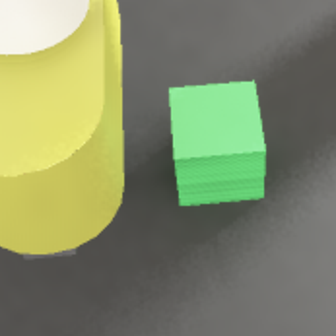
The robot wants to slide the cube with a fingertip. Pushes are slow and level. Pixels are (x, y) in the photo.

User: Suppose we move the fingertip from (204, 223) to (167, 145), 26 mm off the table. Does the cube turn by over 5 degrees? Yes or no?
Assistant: Yes
